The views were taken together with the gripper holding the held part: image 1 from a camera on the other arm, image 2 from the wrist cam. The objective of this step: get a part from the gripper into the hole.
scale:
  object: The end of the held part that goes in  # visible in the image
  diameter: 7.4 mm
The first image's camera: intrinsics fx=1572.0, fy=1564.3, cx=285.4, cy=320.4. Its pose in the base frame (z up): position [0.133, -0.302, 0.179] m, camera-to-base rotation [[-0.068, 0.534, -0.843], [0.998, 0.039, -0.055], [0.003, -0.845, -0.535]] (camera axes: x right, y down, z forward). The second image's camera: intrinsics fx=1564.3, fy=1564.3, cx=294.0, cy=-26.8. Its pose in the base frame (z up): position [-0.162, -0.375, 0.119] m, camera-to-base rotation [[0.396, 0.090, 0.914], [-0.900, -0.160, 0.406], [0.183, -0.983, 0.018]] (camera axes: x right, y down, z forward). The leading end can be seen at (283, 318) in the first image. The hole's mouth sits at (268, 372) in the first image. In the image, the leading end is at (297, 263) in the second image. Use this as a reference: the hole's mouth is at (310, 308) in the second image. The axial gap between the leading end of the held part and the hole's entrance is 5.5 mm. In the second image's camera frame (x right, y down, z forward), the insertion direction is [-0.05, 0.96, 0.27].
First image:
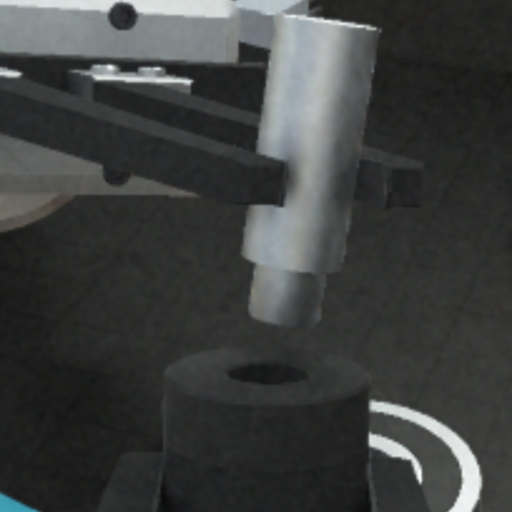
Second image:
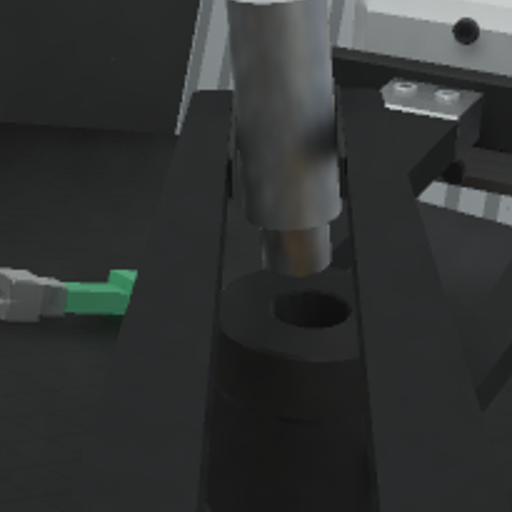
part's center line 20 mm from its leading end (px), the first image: (312, 128)
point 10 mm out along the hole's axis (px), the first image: (270, 278)
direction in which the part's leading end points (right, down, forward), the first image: [-0.15, 0.97, 0.21]
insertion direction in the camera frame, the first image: [-0.02, 0.97, 0.24]
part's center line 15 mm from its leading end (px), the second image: (287, 132)
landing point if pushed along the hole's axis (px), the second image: (295, 309)
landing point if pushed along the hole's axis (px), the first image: (282, 369)

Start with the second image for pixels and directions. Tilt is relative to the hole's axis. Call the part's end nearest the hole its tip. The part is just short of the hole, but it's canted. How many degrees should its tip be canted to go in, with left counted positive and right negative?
+7°

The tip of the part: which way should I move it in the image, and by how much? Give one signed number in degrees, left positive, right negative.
7°

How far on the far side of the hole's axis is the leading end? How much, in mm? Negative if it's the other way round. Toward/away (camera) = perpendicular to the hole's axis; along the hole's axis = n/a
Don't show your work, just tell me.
-0.4

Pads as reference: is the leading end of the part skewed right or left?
right

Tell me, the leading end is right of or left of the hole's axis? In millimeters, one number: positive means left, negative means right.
1.7

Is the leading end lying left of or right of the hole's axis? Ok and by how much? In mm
1.7 mm left
